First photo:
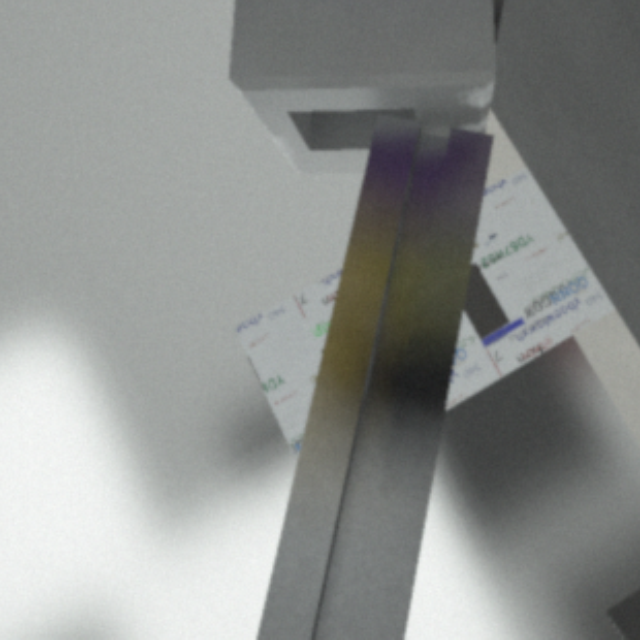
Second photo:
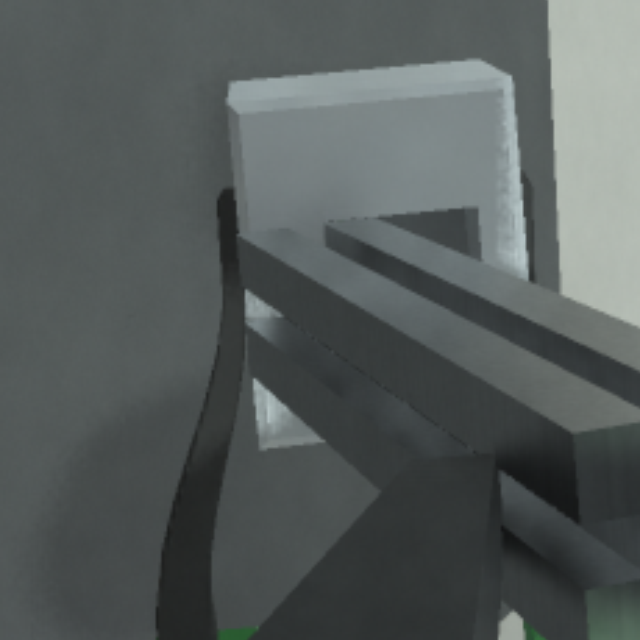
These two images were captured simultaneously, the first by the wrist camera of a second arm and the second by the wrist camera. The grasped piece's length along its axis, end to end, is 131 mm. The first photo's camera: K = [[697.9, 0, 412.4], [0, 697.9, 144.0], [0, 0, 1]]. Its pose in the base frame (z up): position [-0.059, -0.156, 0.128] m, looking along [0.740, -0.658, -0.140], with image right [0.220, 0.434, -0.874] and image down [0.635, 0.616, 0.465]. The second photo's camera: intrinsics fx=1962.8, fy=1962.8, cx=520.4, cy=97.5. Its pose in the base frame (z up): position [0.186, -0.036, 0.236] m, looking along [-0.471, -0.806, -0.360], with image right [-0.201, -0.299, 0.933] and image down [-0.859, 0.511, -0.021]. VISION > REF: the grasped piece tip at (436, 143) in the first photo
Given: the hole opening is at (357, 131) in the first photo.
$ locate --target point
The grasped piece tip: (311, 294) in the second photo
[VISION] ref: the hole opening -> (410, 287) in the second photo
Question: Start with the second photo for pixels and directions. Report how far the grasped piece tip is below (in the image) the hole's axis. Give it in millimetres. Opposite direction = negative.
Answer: 0.3
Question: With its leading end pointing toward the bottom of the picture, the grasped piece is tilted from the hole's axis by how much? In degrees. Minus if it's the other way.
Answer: 1
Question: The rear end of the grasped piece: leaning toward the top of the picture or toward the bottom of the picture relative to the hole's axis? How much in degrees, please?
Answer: 1° up
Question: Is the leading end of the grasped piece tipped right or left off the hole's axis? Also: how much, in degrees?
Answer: 12° left
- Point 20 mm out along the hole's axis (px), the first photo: (356, 239)
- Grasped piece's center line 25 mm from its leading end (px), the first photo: (408, 279)
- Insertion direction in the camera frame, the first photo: [-0.01, -0.95, 0.32]
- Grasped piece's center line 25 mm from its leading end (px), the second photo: (356, 322)
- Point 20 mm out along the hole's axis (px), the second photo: (421, 313)
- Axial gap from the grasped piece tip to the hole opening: 2.3 mm
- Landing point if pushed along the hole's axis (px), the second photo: (311, 291)
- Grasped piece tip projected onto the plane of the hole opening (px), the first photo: (435, 131)
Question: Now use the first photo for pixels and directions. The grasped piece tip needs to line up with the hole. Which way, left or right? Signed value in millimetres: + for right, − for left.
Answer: -14.3
